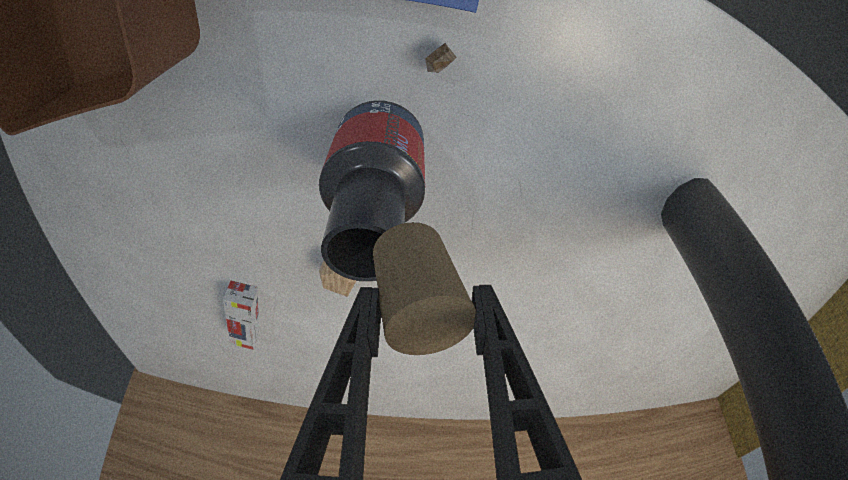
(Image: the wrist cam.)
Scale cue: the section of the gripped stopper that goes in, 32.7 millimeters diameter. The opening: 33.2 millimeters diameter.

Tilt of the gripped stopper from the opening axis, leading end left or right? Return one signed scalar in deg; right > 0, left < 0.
-12
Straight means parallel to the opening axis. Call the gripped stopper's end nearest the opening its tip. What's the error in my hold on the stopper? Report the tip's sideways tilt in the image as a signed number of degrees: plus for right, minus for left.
-12°
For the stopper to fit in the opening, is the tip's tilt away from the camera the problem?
Yes
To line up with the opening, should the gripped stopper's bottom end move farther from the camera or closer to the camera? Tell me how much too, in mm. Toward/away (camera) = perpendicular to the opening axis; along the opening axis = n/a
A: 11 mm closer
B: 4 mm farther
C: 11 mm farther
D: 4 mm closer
C
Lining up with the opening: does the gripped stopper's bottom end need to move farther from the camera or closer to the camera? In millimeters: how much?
farther, 11 mm
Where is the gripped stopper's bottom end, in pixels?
[408, 250]
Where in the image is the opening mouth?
[361, 254]
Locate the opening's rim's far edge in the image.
[361, 277]
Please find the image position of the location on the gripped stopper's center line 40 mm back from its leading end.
[429, 320]
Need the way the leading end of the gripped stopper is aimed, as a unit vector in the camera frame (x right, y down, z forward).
[-0.22, -0.63, 0.74]
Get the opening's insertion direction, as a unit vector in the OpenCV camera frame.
[-0.01, -0.69, 0.73]
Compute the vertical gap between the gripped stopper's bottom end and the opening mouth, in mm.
5 mm
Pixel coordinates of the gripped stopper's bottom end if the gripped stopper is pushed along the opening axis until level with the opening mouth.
[408, 242]
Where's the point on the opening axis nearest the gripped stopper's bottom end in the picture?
[360, 262]
